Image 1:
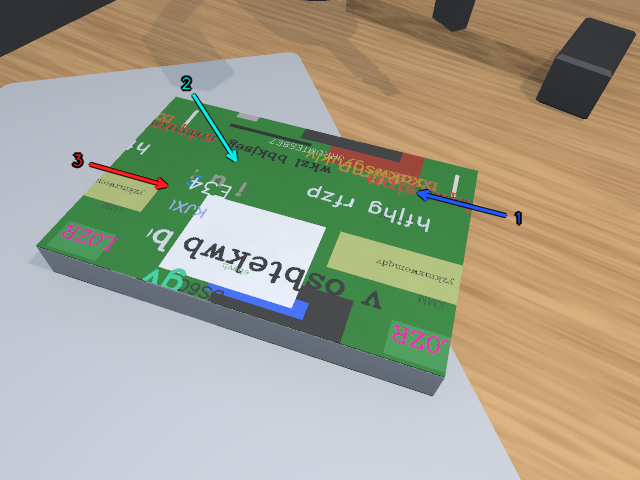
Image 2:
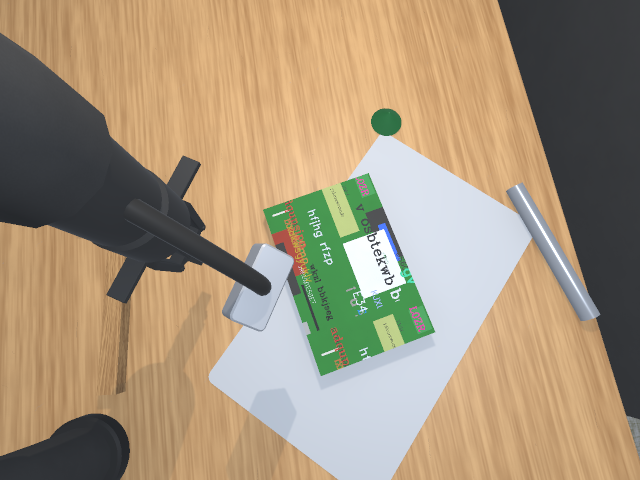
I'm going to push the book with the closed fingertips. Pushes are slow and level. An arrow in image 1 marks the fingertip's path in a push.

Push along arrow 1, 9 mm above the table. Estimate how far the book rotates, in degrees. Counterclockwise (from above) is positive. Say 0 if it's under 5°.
9
